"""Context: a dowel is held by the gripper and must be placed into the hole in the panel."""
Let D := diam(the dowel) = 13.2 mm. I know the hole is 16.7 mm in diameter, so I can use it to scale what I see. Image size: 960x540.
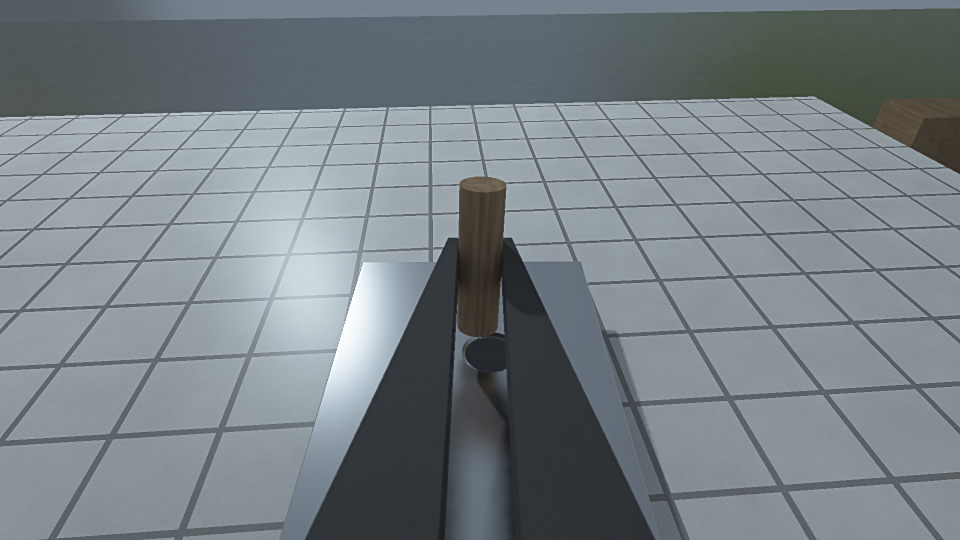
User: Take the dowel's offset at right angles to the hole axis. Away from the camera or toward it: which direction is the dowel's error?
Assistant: Away from the camera.

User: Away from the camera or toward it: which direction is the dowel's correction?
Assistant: Toward the camera.

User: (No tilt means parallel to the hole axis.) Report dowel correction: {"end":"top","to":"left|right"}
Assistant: {"end":"top","to":"left"}

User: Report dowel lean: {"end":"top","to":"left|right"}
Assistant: {"end":"top","to":"right"}

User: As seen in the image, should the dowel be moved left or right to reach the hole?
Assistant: Right

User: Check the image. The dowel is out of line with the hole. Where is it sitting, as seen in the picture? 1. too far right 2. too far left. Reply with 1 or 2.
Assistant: 2

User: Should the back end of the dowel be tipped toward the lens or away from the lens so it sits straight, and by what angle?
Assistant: Toward the lens, 7°

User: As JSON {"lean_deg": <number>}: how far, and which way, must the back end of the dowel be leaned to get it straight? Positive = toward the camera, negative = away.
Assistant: {"lean_deg": 7}

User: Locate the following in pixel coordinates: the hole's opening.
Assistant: [490, 351]

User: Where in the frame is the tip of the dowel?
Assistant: [477, 325]

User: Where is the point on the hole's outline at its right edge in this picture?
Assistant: [515, 351]

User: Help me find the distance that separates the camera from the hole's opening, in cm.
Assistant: 17.6 cm

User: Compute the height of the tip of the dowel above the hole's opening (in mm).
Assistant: 9 mm

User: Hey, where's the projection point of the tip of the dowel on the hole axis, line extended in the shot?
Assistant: [490, 329]

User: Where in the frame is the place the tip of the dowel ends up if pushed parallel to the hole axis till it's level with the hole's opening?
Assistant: [477, 346]

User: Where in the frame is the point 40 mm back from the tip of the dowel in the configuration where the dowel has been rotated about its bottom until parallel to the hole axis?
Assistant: [477, 216]
